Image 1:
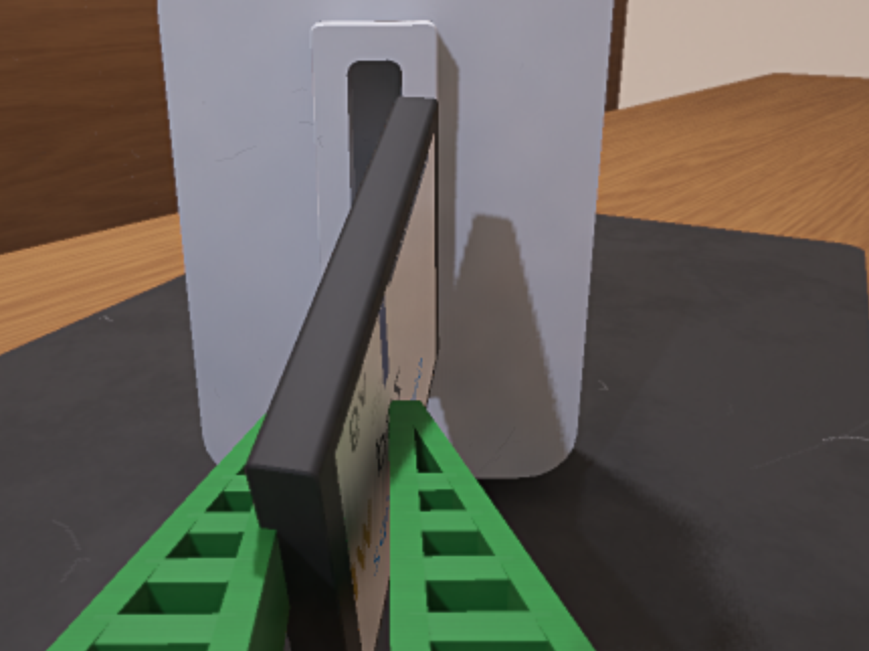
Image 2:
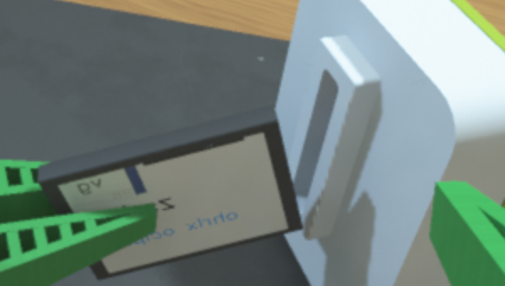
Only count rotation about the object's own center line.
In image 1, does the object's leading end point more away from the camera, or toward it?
Away

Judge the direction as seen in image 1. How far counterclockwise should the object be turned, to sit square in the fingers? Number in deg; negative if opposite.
-2
